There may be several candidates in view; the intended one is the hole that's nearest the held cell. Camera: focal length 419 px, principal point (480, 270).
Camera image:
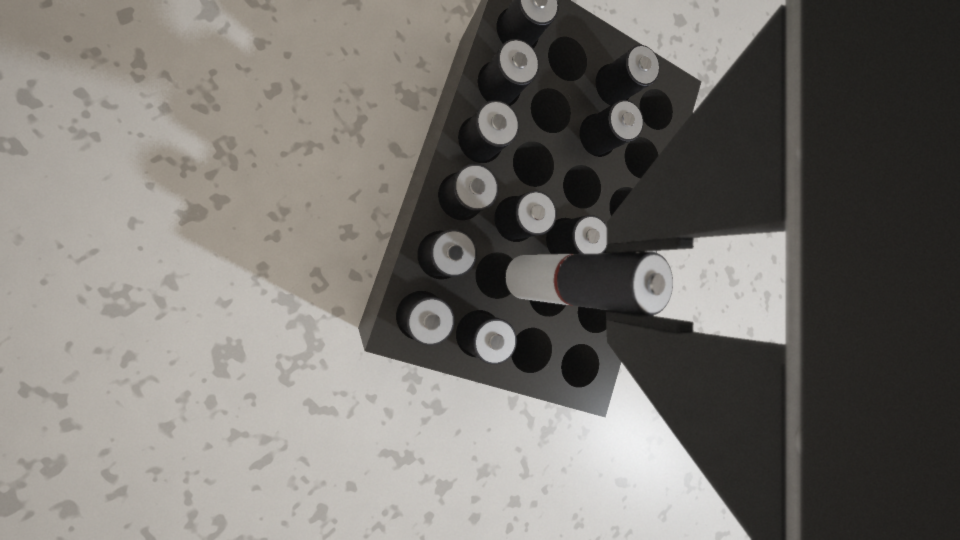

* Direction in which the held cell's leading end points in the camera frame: [-0.49, -0.02, 0.87]
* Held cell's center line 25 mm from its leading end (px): (576, 279)
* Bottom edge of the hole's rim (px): (496, 298)
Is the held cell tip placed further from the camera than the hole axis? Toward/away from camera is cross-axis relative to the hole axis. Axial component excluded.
Yes
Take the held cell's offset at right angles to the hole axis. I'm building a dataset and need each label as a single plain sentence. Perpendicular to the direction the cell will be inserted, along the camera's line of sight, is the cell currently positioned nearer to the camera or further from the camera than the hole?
It is positioned further from the camera.
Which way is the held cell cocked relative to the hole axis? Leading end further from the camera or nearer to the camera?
Nearer
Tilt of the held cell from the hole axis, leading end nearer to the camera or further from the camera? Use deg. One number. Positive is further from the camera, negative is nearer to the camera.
-11
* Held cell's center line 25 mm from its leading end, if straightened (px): (561, 278)
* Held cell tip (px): (523, 276)
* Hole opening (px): (497, 275)
